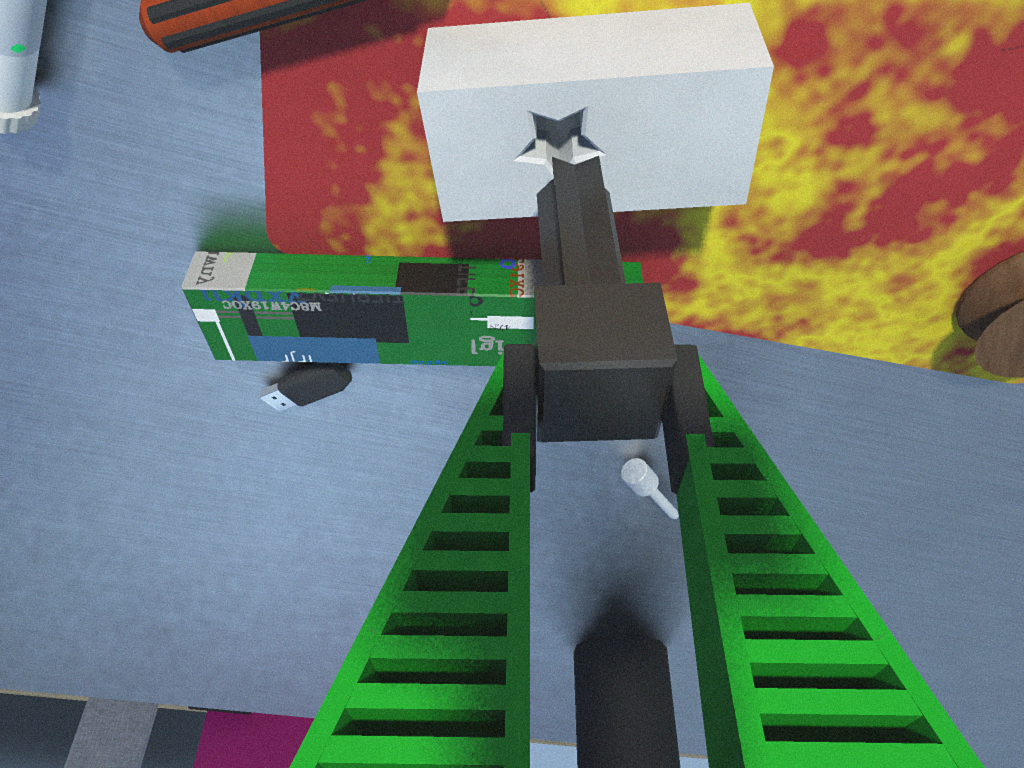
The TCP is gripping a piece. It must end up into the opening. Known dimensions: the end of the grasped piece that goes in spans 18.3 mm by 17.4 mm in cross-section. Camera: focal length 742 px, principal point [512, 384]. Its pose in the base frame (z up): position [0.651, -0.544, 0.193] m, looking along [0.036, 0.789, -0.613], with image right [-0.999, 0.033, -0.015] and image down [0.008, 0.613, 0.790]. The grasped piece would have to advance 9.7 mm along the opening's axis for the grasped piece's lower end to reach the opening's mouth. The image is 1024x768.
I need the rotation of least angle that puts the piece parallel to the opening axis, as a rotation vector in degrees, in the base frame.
[-1, 3, 0]
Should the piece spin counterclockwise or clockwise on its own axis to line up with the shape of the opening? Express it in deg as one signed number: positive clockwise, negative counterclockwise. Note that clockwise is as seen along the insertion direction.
-4
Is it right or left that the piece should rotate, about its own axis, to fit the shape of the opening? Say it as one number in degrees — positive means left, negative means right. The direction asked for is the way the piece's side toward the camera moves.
4
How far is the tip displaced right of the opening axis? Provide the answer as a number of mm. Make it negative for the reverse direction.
3.1
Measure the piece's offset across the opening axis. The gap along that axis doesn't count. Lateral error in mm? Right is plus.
3.1 mm
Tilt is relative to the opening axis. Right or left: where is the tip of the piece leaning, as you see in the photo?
left
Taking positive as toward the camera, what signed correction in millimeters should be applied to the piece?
+4.7 mm
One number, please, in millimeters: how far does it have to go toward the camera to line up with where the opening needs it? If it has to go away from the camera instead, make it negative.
+4.7 mm
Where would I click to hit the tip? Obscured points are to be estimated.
[573, 183]
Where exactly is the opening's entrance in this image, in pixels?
[559, 144]
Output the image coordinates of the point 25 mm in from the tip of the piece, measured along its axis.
[582, 250]
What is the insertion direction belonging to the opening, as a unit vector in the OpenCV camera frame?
[0.02, -0.79, 0.61]
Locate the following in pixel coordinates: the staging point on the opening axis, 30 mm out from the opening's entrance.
[562, 223]
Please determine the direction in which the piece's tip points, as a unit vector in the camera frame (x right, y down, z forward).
[-0.03, -0.78, 0.63]
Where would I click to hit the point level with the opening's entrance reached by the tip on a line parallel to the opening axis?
[572, 159]
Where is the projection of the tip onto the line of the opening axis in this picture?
[560, 168]
